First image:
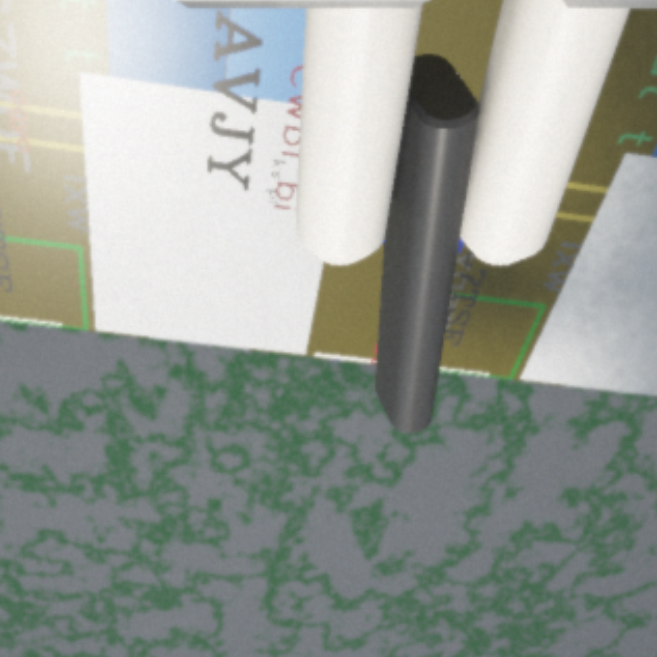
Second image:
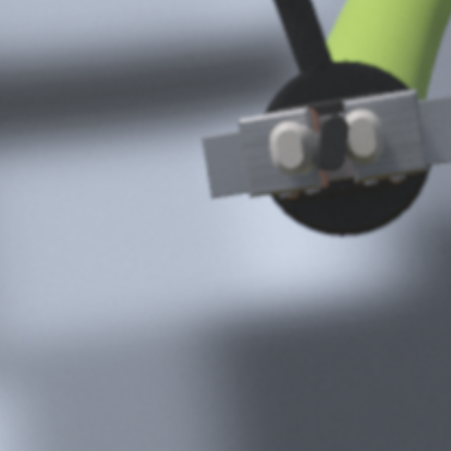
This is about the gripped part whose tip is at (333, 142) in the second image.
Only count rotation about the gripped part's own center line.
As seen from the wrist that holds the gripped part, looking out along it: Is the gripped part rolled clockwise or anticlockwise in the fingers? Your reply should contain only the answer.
anticlockwise
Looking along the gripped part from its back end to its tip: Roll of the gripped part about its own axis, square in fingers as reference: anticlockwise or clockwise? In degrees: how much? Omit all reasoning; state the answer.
anticlockwise, 16°
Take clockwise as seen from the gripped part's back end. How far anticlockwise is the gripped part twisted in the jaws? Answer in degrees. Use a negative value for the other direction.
16
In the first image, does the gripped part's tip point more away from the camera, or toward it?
away
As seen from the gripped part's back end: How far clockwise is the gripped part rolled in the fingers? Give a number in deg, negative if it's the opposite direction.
-16
